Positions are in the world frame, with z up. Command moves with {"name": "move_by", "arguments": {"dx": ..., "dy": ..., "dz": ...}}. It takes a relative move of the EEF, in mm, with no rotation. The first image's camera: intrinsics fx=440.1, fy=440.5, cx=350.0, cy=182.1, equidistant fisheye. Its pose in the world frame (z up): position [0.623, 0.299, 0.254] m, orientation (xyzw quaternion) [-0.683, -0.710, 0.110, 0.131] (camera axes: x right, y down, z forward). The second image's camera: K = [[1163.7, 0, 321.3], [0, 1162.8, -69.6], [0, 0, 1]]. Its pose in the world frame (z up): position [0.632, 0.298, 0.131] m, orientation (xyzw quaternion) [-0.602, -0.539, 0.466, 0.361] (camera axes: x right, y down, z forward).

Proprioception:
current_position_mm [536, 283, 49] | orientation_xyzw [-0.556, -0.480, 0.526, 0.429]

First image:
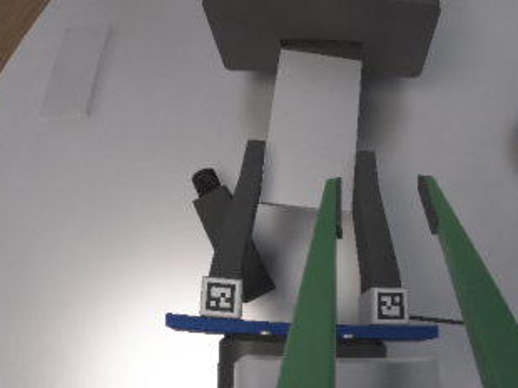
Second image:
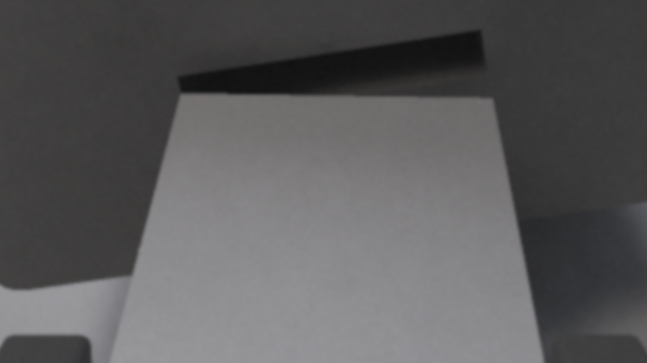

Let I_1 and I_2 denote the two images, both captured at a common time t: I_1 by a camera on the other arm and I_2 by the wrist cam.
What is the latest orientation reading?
[-0.556, -0.480, 0.526, 0.429]
